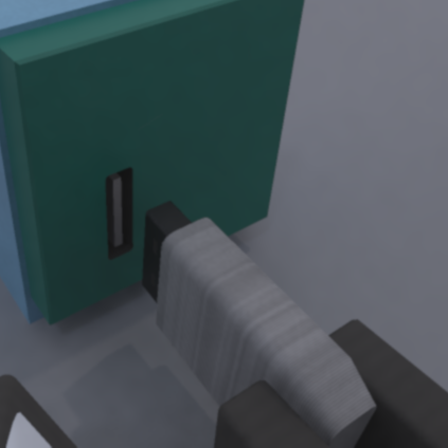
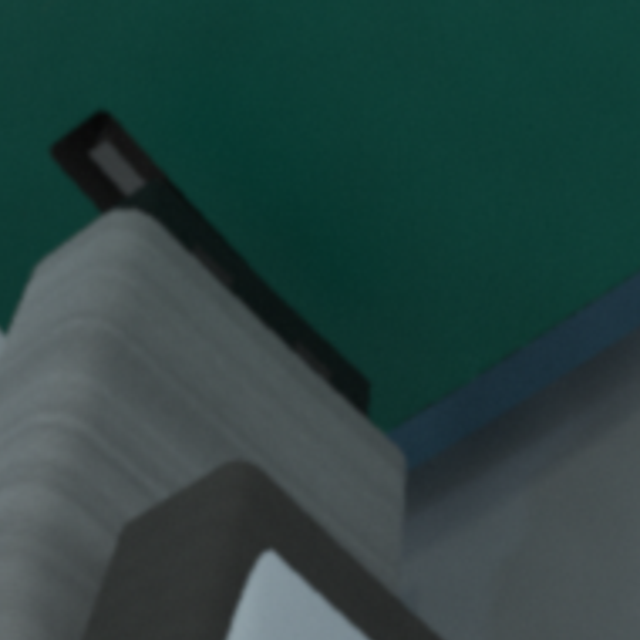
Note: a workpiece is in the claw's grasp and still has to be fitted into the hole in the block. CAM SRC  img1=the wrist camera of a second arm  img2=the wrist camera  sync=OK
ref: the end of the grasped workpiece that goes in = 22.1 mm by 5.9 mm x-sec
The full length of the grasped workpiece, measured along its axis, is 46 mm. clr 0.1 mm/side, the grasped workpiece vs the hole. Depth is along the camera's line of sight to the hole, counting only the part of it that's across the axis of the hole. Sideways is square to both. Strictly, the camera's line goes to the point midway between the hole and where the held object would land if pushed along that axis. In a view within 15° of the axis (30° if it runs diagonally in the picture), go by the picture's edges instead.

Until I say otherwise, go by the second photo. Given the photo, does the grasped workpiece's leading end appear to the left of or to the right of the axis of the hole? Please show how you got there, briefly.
Leading end at (238, 304), hole at (176, 240)
Gap along the axis ≈ 6.8 mm
Pushed straight in, it lands at (253, 256)
Its miss has a component of 77.5 px to the right
Scale that way ≈ 13.83 px/mm
Offset = 77.5 / 13.83 = 5.6 mm
Answer: Right
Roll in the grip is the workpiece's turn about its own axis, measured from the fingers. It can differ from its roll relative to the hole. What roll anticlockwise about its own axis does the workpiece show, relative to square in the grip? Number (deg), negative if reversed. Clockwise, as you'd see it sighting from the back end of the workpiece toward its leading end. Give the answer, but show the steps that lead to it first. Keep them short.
Across its leading end, its midline runs from (126, 195) to (345, 404)
Square in the fingers, that would run from (128, 194) to (343, 405)
So it's rolled about 1° anticlockwise
Answer: 1
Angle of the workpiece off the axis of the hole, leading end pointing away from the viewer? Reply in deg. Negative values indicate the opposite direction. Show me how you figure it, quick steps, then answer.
Leading end at (238, 304)
10 mm back along its center line: (219, 392)
If it were straight, that would be at (213, 384)
The difference has a component of 6.0 px away from the viewer
At about 12.48 px/mm, that's 6.0 / 12.48 = 0.5 mm
Its back end leans asin(0.5 / 10) = 3° that way, so its leading end points toward the viewer
Answer: -3
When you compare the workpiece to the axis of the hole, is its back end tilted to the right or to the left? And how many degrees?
Right, 3°
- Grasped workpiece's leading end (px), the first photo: (155, 244)
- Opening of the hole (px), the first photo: (120, 215)
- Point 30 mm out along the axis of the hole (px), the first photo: (220, 320)
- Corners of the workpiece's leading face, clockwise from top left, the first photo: (144, 210), (171, 198), (164, 274), (141, 285)
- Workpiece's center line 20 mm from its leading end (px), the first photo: (221, 319)
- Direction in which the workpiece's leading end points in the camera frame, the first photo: [-0.50, -0.54, 0.68]
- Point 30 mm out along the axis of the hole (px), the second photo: (77, 487)
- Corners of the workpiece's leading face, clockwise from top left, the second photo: (96, 217), (157, 172), (376, 384), (314, 423)
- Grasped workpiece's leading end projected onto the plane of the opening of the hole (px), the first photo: (135, 224)
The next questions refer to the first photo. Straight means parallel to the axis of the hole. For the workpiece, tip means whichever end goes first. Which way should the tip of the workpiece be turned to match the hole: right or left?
Left
